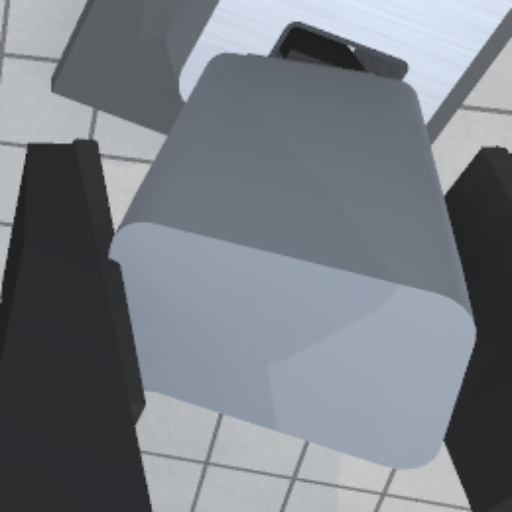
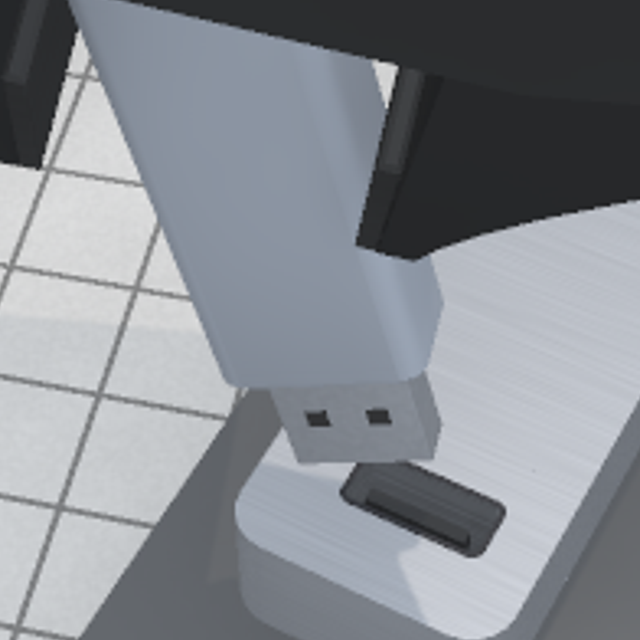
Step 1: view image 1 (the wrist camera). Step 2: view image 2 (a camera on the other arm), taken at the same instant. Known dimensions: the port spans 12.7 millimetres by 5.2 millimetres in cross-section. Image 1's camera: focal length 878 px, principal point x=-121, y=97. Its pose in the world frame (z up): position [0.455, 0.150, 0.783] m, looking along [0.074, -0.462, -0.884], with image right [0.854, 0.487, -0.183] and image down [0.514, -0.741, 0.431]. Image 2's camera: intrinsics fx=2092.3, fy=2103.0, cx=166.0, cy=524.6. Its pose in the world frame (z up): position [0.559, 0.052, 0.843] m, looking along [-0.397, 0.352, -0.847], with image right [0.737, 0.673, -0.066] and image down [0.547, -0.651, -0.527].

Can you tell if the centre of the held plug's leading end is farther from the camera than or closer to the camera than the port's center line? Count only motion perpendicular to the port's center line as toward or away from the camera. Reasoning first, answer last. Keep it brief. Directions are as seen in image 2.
Image 2: tip at x=370, y=444, port at x=422, y=502
Image 1: tip at x=304, y=83, port at x=335, y=66
Let g be the gap along the axis, d the offset away from image 2's camera, and s the offset to the right in image 2
s ≈ -4.7 mm
In image 2 it looks 4.5 mm out along the axis: 0.54 g + 0.84 d + 0.02 s = 4.5
In image 1 it looks 0.0 mm out along the axis: 0.47 g - 0.74 d + 0.48 s = 0.0
Solving: g = 6.7 mm, d = 1.2 mm
So: farther

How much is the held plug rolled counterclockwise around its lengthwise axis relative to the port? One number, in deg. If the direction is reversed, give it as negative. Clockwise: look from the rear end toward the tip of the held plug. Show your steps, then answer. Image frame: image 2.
Across its tip, its midline runs from x=303, y=446 to x=438, y=443
Matched to the port, that would run from x=310, y=431 to x=431, y=459
So it's rolled about 17° counterclockwise
So: +17

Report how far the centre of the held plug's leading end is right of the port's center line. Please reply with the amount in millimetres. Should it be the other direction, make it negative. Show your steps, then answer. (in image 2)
Tip at x=370, y=444, port at x=422, y=502
Gap along the axis ≈ 6.7 mm
Pushed straight in, it lands at x=368, y=488
Its miss has a component of 54.5 px left
Scale that way ≈ 11.54 px/mm
Offset = 54.5 / 11.54 = 4.7 mm
So: -4.7

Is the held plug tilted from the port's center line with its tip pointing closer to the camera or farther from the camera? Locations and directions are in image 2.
closer

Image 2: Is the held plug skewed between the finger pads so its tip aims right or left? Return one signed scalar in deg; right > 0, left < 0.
+25

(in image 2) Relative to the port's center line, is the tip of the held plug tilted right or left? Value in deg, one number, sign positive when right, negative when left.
+15
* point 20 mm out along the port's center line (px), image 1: x=398, y=156
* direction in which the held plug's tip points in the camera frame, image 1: [0.45, -0.27, 0.85]
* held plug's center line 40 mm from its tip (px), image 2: x=234, y=63
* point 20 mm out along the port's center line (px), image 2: x=432, y=365
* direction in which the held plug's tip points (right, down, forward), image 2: [0.31, 0.65, 0.69]
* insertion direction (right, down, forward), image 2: [0.07, 0.53, 0.85]
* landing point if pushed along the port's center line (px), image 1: x=289, y=57

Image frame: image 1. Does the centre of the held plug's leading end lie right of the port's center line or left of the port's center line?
left

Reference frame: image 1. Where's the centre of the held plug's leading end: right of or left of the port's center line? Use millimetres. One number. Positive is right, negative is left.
-4.8
